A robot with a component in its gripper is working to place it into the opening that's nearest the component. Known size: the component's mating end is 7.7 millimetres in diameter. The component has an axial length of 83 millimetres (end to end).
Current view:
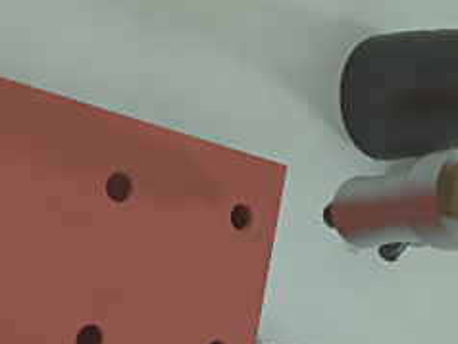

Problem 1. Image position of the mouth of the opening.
[242, 217]

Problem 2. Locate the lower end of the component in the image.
[334, 215]

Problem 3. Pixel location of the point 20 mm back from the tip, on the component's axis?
[377, 210]

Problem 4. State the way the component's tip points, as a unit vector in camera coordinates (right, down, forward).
[-0.26, 0.08, 0.96]

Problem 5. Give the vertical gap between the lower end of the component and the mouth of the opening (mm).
27.3

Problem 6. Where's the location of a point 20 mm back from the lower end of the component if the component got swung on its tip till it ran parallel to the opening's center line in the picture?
[393, 219]

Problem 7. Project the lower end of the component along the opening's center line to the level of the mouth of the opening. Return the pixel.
[269, 211]

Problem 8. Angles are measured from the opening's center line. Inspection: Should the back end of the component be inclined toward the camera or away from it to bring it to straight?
The back end should be inclined 14.8° away from the camera.

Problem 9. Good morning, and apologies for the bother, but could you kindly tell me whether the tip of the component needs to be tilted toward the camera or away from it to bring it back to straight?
Toward

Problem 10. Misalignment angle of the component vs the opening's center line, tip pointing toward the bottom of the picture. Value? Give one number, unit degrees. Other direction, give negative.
5.8

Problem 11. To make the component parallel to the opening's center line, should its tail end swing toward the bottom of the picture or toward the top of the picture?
Down

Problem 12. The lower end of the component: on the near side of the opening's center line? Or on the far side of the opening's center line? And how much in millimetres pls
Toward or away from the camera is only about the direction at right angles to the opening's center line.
10.9 mm to the far side

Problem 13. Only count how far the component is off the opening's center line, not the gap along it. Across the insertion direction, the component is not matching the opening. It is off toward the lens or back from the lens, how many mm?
Back from the lens, 10.9 mm.
